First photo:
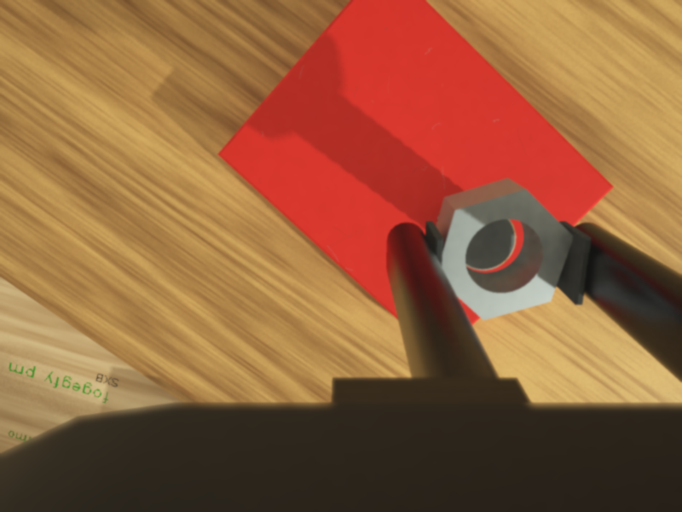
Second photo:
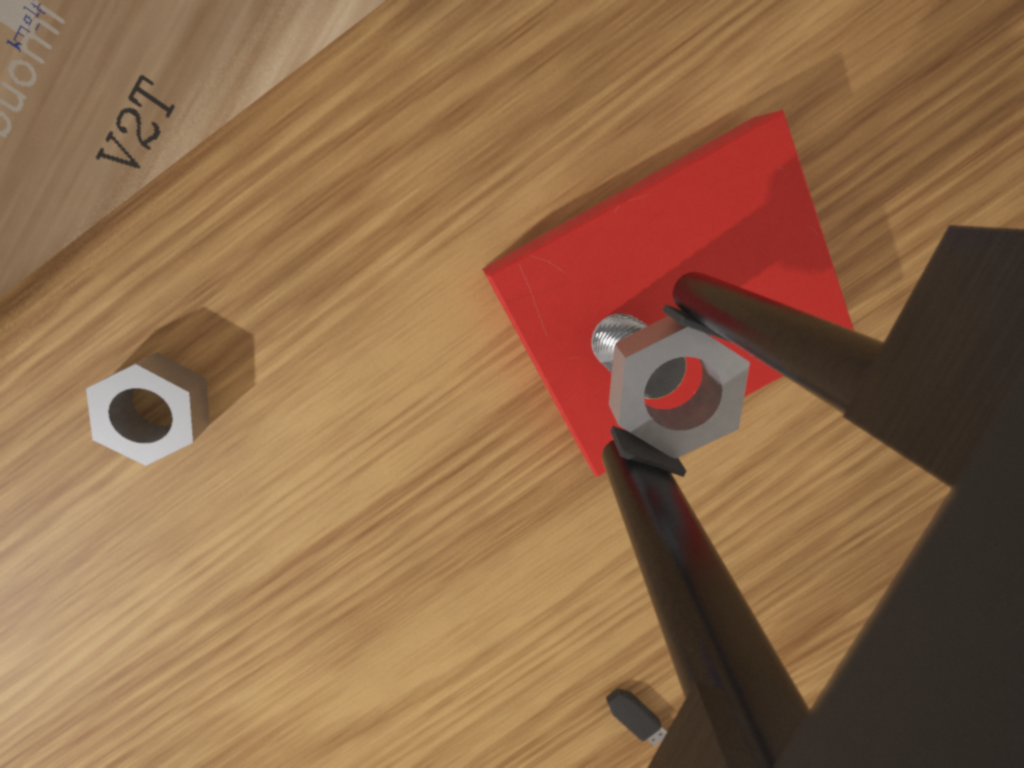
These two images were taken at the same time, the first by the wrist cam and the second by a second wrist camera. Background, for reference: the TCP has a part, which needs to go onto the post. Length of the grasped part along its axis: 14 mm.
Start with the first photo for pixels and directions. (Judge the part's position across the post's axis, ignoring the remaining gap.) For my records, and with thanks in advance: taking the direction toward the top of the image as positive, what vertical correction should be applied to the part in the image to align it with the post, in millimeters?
-0.8 mm

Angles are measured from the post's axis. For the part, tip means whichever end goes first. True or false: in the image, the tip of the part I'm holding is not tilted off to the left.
False

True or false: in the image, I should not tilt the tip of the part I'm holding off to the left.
True

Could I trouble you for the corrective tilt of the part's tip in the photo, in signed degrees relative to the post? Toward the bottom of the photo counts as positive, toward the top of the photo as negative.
+7°

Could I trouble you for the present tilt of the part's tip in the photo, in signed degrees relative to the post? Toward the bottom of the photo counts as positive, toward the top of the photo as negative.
-7°
